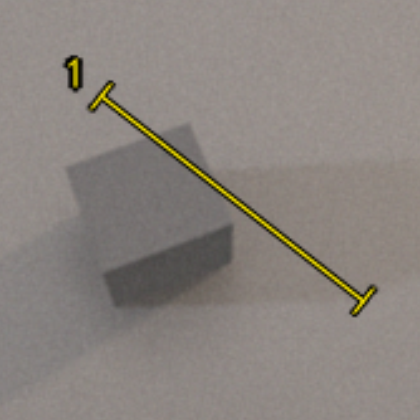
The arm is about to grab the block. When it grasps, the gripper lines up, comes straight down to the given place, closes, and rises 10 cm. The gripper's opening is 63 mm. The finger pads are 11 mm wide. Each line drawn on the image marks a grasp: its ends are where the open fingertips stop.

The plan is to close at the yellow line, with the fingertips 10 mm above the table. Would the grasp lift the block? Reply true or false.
false
